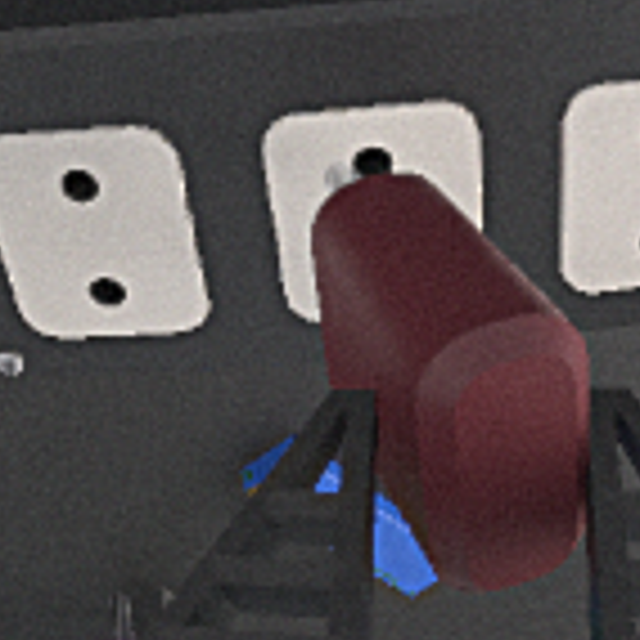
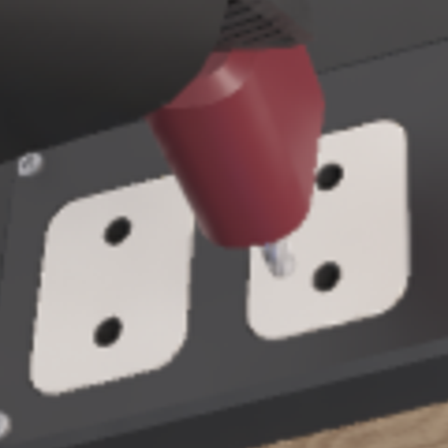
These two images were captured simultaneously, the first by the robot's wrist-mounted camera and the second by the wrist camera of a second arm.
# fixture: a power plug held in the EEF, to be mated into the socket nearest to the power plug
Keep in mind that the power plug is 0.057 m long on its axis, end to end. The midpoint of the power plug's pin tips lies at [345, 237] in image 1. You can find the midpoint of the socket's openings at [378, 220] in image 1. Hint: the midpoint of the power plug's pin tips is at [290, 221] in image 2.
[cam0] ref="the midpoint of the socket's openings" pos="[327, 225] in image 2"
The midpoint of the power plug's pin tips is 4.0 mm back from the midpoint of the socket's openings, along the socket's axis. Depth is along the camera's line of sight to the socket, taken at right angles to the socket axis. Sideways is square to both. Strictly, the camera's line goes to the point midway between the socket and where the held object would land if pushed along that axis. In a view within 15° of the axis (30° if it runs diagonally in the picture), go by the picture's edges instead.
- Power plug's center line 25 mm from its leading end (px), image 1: [406, 325]
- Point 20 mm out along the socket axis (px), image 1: [387, 311]
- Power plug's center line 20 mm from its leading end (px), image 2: [260, 152]
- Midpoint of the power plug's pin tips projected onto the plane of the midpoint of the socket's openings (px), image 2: [302, 230]
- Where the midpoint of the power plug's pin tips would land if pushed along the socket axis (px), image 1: [344, 220]
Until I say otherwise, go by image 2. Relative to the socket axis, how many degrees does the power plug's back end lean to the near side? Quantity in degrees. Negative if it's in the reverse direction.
5
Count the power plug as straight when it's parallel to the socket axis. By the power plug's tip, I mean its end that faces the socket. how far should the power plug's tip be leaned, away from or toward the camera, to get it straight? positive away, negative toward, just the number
-5°
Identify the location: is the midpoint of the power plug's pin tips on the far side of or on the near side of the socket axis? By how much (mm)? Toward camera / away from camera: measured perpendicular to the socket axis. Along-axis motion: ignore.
Far side, 3.7 mm
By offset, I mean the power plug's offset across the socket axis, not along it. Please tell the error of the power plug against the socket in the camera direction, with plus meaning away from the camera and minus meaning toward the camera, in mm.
+3.7 mm
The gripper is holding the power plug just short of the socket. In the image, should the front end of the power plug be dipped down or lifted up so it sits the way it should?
up
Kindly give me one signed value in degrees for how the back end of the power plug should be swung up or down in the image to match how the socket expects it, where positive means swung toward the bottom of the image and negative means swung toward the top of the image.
+17°
